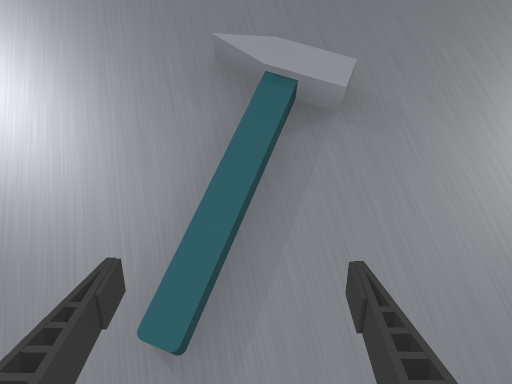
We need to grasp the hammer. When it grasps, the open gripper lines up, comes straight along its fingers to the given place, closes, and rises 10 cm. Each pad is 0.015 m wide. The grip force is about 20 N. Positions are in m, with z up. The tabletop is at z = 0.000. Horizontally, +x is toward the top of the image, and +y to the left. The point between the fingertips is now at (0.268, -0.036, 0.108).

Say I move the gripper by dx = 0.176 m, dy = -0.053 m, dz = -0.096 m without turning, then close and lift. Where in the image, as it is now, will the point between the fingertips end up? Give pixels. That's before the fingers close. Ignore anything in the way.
(313, 86)

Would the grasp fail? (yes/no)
yes

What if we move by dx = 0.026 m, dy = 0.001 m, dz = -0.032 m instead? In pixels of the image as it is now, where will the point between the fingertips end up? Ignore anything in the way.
(237, 240)

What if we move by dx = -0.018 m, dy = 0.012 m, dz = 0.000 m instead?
(202, 325)

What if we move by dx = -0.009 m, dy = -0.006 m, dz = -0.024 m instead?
(252, 310)

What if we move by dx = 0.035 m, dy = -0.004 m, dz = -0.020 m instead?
(247, 212)

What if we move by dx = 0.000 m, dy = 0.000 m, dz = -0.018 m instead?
(237, 286)

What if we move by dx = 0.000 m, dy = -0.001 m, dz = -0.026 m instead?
(240, 289)
